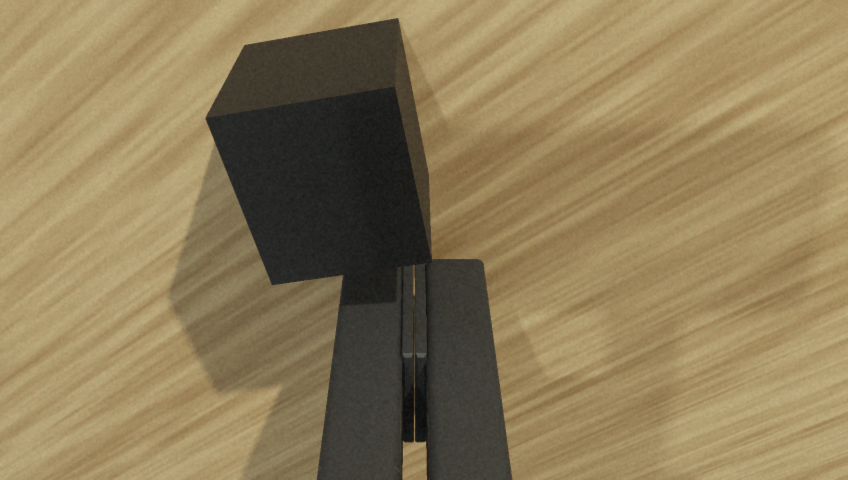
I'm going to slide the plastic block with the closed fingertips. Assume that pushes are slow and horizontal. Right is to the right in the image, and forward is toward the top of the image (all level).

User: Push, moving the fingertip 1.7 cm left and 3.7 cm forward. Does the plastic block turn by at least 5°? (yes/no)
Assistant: yes

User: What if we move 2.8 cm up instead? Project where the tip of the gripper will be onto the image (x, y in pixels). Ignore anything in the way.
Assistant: (414, 423)

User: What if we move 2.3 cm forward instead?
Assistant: (413, 202)

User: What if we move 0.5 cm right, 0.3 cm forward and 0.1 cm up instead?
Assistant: (443, 291)
